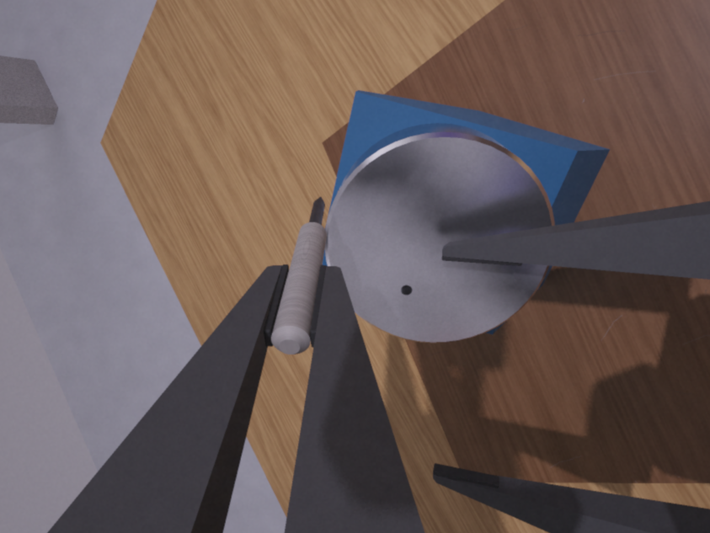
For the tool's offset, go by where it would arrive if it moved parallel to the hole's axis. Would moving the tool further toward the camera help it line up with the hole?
No
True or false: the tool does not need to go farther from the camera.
False
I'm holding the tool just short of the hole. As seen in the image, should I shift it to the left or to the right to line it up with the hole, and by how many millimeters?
To the right, 37.8 mm
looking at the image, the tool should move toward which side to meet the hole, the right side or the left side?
the right side
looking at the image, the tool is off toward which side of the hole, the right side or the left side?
the left side
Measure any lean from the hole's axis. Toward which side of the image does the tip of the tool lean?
Left
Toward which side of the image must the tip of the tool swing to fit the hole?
Right
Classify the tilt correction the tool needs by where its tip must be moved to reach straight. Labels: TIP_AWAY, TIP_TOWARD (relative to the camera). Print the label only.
TIP_AWAY
